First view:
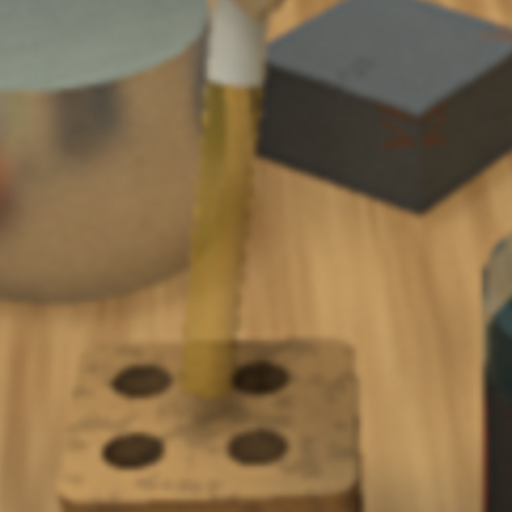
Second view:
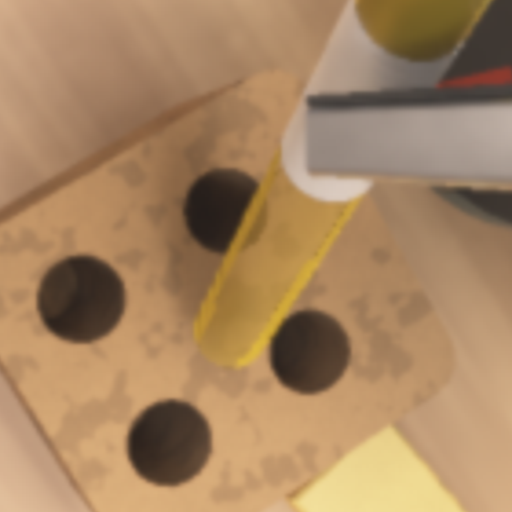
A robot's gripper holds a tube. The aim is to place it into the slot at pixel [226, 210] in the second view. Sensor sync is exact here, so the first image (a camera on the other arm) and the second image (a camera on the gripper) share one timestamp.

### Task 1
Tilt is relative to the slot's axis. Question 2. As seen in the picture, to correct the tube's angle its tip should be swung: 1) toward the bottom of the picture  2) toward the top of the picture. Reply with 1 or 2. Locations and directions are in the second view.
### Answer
2
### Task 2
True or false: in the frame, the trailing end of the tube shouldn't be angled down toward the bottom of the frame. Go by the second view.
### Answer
False
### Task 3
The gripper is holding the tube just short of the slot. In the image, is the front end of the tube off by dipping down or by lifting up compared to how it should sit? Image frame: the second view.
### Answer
down
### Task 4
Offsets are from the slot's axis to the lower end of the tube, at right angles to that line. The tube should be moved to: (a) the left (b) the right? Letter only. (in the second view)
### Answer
b
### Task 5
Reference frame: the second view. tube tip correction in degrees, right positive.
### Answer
-2
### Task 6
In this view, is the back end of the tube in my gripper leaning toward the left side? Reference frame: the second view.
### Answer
Yes
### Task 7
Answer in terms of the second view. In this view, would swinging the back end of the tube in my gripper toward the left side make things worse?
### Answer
Yes
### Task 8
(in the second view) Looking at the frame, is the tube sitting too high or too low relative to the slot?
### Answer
Too low
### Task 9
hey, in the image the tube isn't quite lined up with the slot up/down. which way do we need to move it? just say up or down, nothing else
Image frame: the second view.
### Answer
up
